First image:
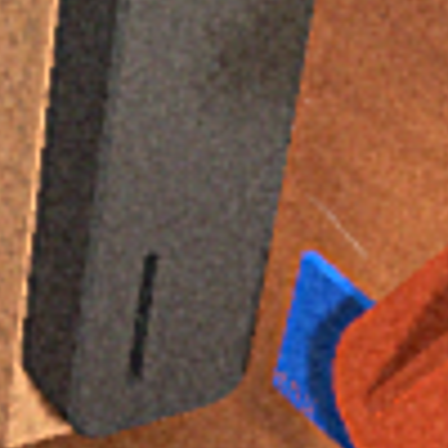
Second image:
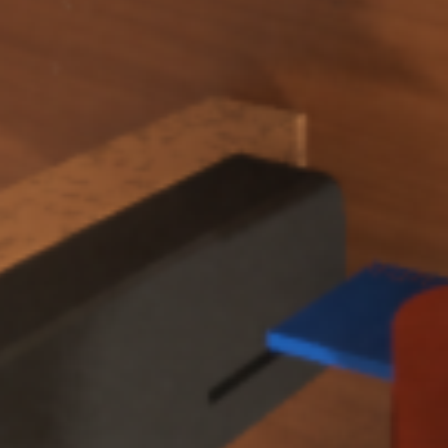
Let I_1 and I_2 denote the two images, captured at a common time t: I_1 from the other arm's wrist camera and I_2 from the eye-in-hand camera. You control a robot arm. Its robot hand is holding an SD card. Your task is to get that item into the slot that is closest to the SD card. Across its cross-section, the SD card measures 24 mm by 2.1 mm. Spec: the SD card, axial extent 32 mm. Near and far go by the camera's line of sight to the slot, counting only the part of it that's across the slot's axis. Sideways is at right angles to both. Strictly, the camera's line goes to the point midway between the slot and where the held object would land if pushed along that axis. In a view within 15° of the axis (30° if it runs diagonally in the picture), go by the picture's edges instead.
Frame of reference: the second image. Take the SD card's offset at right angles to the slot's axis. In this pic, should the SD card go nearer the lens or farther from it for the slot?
Farther
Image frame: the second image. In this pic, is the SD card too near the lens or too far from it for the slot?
Too near
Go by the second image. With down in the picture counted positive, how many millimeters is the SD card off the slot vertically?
-10 mm
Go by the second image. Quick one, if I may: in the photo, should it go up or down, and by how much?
Down, 10 mm
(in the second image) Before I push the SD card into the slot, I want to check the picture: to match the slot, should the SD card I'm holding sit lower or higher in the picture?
lower
